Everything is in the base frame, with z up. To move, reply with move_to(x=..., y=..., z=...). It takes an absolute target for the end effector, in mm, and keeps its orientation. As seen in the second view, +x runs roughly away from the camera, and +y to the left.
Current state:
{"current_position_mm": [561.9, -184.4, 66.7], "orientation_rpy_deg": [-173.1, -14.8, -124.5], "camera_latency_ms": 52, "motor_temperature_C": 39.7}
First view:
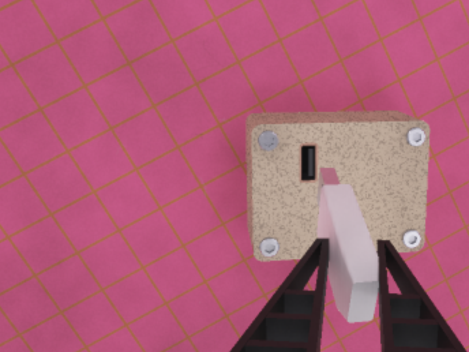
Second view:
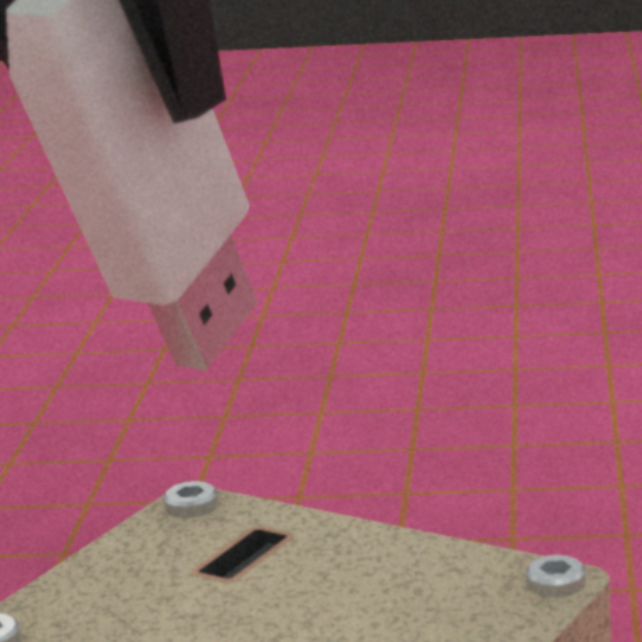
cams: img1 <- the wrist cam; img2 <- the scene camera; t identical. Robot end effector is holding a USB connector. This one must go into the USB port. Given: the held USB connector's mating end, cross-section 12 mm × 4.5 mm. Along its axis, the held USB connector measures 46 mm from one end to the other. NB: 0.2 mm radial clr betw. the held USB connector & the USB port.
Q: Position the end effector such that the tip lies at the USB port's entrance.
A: move_to(x=562.0, y=-184.4, z=38.3)
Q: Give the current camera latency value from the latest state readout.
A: 52 ms
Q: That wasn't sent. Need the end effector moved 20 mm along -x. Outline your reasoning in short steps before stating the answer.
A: Now at [561.9, -184.4, 66.7]
Move by [-20.0, 0.0, 0.0]
x: 561.9 - 20.0 = 541.9
y: -184.4 + 0.0 = -184.4
z: 66.7 + 0.0 = 66.7
Answer: move_to(x=541.9, y=-184.4, z=66.7)
